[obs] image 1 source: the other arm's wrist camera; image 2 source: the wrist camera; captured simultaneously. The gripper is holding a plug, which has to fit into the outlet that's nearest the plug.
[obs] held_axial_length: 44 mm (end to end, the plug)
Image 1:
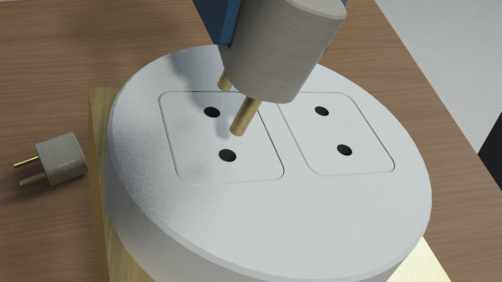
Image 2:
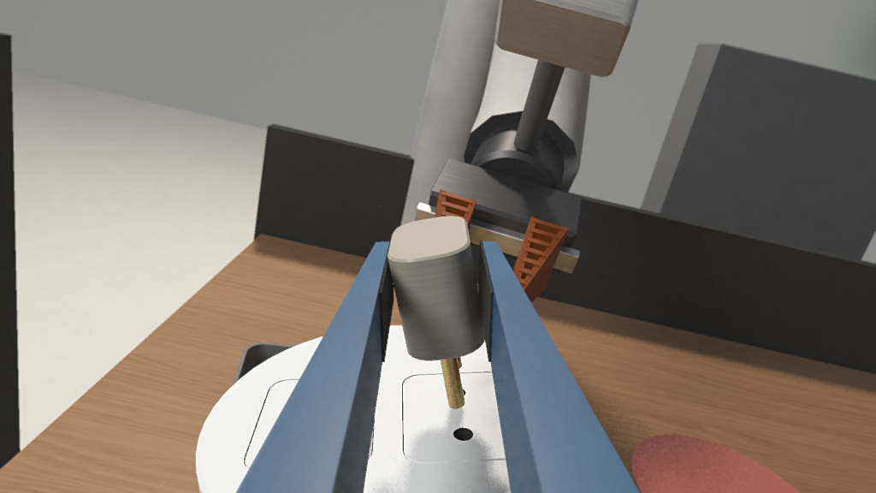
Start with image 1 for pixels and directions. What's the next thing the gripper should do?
Tilt the plug's tail end 9 degrees to the left, pivoting on its tip. Roll it 3 degrees anticlockwise, as seen from its tail end. Move the plug 1 mm to the left and 1 mm nearer to the camera. Then push it straight in.
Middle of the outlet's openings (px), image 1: [219, 132]
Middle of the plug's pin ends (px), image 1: [229, 108]
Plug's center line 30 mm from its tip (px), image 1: [273, 24]
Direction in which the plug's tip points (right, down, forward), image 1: [-0.40, 0.68, 0.62]
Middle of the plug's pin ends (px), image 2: [455, 385]
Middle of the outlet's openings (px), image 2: [459, 412]
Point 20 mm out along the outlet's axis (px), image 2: [460, 350]
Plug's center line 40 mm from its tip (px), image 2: [431, 250]
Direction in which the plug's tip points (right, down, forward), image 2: [0.17, 0.93, 0.32]
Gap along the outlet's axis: 9 mm
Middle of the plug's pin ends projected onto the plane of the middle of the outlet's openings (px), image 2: [455, 413]
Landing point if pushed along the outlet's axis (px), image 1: [222, 131]

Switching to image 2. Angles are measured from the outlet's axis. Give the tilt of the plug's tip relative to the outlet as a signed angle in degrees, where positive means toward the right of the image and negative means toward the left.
+9°

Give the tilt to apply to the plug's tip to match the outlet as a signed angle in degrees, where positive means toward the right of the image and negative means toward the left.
-9°
